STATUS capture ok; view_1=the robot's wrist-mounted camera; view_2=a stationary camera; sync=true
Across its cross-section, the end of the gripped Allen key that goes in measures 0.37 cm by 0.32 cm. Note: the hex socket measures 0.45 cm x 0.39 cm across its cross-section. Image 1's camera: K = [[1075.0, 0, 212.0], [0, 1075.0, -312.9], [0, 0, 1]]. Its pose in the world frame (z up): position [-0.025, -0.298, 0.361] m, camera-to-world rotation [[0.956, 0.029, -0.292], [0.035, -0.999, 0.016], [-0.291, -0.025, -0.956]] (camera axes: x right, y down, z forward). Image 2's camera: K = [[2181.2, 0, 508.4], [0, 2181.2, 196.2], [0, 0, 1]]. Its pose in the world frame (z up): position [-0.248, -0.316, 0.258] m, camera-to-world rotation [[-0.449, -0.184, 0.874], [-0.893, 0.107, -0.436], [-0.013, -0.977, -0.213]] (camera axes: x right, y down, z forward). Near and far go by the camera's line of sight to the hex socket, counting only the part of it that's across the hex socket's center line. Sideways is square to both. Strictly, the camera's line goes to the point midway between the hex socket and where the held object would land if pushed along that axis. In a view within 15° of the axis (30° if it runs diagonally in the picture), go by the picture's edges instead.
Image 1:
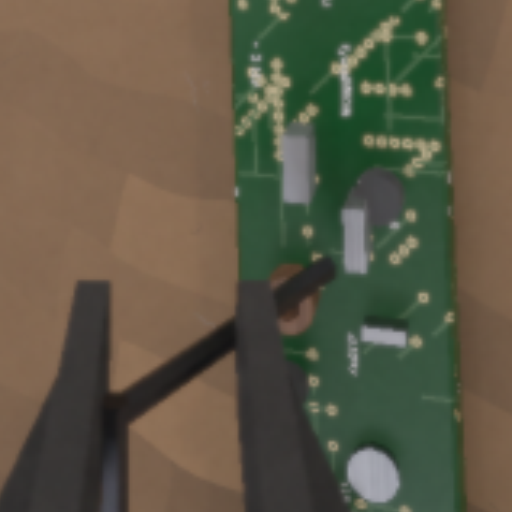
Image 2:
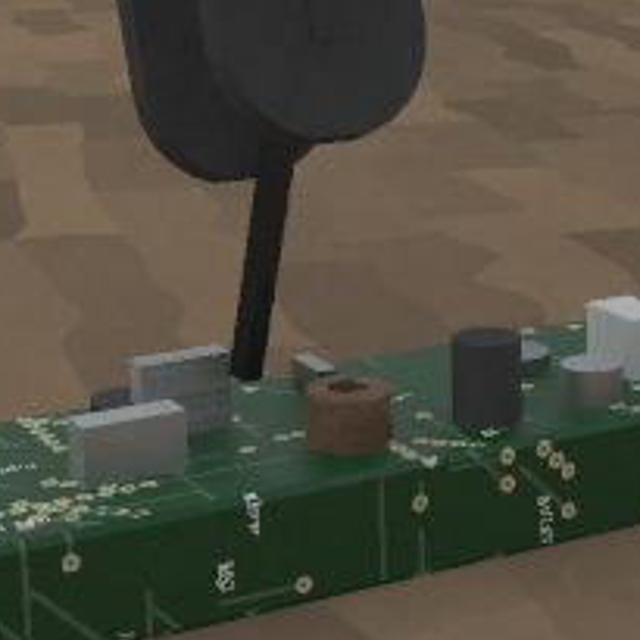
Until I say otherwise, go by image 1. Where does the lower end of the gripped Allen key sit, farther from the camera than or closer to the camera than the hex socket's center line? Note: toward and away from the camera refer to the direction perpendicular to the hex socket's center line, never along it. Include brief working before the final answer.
Image 1: leading end at (328, 267), hex socket at (286, 308)
Image 2: leading end at (246, 373), hex socket at (347, 385)
Let g be the gap along the axis, d the offset away from image 1's camera, and s the offset to the right in image 1
s ≈ 3.6 mm
In image 1 it looks -8.0 mm out along the axis: 0.52 g + 0.86 d - 0.02 s = -8.0
In image 2 it looks 1.6 mm out along the axis: 0.96 g + 0.01 d + 0.29 s = 1.6
Solving: g = 0.7 mm, d = -9.6 mm
Final answer: closer

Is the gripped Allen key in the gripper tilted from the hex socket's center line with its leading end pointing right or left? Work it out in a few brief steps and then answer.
Leading end at (328, 267)
30 mm back along its center line: (201, 355)
If it were straight, that would be at (284, 382)
The difference has a component of 89.2 px left
At about 8.07 px/mm, that's 89.2 / 8.07 = 11.1 mm
Its back end leans asin(11.1 / 30) = 22° that way, so its leading end points right
Final answer: right

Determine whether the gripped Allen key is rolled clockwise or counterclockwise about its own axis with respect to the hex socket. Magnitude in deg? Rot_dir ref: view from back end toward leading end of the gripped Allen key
Hard to tell from this view: probably between 20° clockwise and 10° counterclockwise. A closer look or another angle would help.

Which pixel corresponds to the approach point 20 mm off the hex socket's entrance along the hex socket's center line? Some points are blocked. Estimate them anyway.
(253, 384)

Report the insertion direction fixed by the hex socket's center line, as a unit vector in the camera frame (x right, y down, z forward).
[0.29, 0.03, 0.96]

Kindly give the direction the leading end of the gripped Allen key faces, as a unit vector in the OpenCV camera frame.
[0.65, 0.02, 0.76]

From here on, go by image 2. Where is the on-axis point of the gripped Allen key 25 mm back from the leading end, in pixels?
(276, 159)

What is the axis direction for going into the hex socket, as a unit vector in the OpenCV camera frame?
[0.01, 0.98, 0.21]

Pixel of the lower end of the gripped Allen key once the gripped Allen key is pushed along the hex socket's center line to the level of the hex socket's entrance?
(246, 379)

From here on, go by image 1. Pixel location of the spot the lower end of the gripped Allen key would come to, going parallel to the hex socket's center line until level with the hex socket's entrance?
(329, 264)
